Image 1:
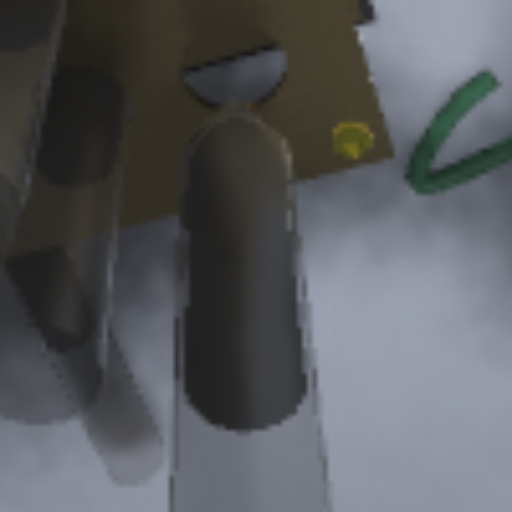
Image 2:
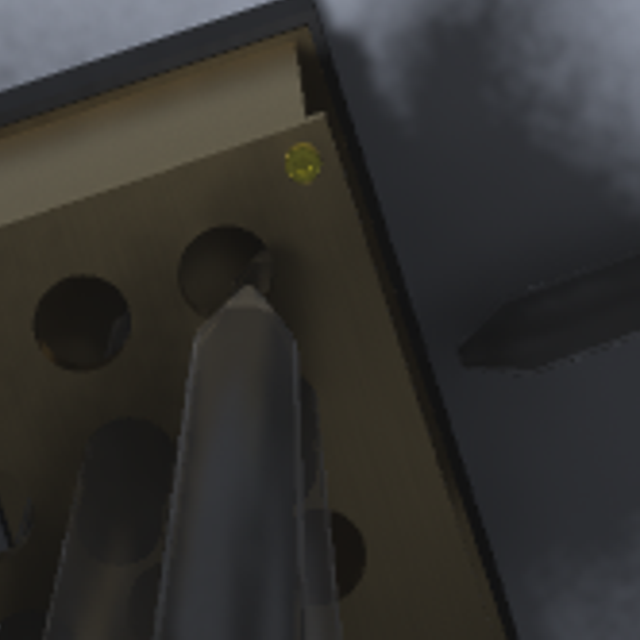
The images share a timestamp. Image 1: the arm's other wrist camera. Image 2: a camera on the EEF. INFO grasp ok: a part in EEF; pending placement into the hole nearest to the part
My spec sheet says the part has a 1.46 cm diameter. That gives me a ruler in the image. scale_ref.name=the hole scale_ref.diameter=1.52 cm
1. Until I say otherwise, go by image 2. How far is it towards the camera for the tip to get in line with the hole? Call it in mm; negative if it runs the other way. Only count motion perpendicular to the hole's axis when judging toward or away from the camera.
0
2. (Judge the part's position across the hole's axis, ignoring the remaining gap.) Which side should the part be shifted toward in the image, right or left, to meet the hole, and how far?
Left, 3 mm
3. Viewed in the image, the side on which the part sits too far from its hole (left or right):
Right
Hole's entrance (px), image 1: (232, 68)
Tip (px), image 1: (234, 111)
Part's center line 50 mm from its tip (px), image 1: (244, 372)
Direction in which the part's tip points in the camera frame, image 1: [0.00, -0.41, 0.91]
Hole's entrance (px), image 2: (226, 274)
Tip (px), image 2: (247, 298)
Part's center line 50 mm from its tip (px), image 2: (230, 632)
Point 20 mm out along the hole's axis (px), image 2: (222, 364)
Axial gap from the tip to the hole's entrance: 6 mm
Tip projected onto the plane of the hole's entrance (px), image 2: (247, 273)
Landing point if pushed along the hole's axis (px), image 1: (233, 88)
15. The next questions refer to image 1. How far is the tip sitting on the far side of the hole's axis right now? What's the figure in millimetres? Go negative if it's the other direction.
+3
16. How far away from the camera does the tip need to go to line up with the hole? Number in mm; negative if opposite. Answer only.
-3
